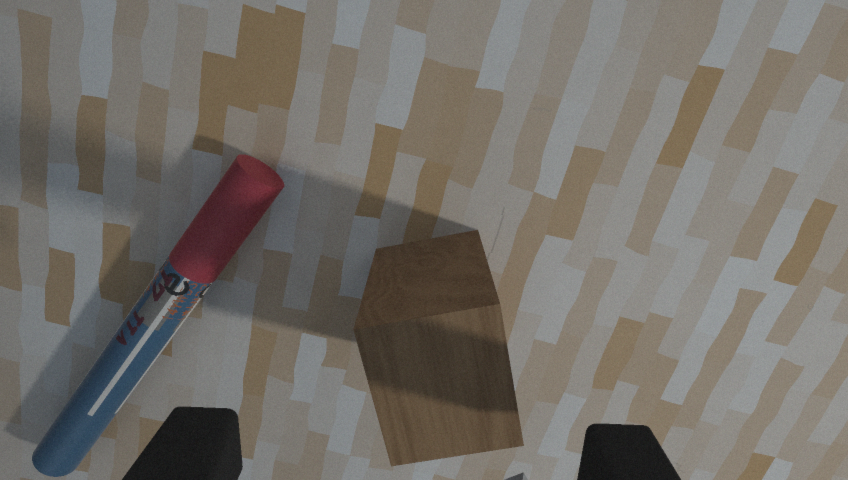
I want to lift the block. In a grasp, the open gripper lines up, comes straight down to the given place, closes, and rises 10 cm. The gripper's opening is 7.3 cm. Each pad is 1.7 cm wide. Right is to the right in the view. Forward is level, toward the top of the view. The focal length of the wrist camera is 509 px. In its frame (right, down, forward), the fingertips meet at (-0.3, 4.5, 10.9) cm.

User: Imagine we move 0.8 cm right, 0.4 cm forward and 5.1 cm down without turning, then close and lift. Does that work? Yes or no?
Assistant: Yes

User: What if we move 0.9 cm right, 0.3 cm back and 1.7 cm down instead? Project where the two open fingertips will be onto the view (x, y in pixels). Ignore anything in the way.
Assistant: (303, 404) and (597, 416)

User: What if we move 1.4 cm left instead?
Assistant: (178, 440) and (517, 453)
